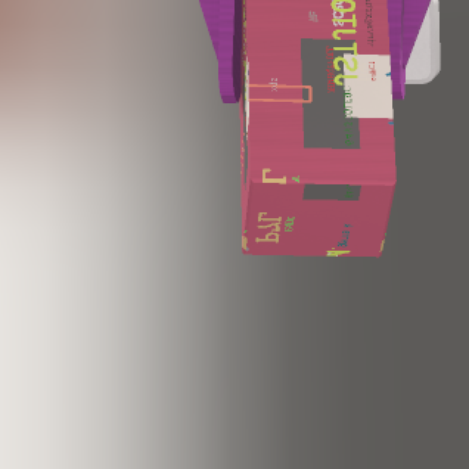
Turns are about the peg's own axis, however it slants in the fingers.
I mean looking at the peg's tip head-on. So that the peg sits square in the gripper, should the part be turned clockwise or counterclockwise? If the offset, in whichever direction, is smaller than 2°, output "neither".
Counterclockwise
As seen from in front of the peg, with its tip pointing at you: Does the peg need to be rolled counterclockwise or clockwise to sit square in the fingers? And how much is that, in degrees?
Counterclockwise, 11°
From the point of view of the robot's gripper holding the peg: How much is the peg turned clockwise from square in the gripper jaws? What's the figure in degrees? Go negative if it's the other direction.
-11
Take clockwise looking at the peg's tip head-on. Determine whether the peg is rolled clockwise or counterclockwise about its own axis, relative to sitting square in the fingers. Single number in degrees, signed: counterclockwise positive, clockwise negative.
-11
